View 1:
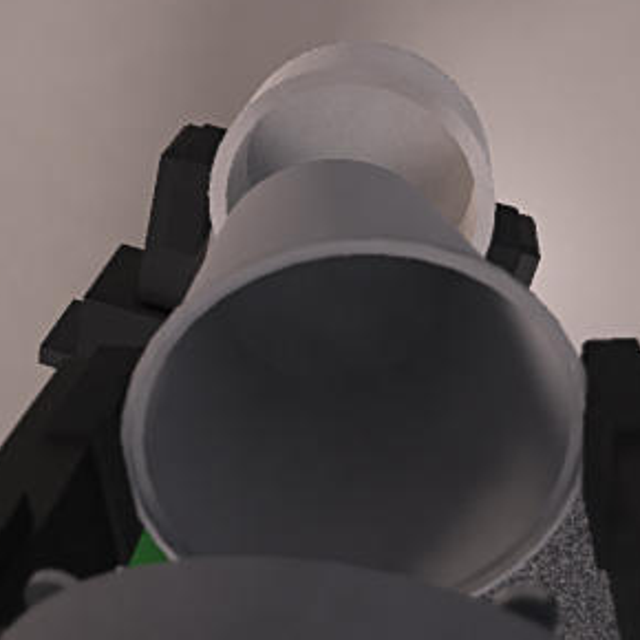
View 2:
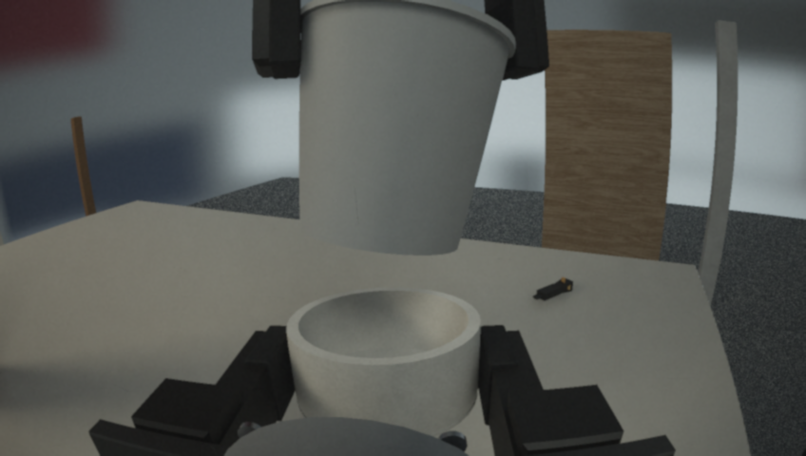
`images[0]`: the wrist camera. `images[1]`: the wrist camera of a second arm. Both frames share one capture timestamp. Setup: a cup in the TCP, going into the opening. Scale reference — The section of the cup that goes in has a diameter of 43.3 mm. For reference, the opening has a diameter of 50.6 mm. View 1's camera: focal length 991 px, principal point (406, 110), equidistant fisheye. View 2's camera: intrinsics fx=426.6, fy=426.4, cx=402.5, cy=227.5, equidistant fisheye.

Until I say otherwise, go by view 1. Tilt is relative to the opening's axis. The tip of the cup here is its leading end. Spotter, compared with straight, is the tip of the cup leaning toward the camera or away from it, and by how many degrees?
Away from the camera, 3°
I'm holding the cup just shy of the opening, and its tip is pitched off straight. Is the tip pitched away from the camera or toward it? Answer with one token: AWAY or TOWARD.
AWAY
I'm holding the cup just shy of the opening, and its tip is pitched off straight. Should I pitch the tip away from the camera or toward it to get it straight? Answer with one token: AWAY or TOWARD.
TOWARD
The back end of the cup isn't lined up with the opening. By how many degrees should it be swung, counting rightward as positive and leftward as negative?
-9°
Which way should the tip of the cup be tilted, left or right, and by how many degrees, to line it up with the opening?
Right, 9 degrees
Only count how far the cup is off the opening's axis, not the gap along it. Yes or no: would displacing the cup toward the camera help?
Yes
